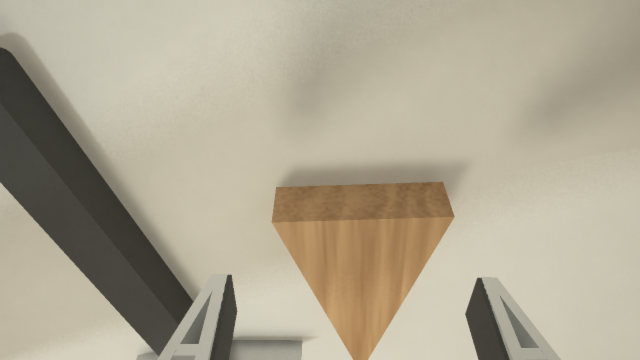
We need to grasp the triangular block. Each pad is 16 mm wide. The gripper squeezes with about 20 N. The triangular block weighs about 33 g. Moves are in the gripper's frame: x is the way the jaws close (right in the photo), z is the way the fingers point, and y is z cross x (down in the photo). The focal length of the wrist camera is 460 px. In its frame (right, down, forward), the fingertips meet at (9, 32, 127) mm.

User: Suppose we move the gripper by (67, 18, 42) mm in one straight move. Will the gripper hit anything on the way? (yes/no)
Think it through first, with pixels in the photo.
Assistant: Path of the gripper's tip: (352, 294) to (522, 237)
Height above the table: 52 mm to 10 mm
After 64 mm, a finger hits the triangular block at (406, 230).
Answer: yes
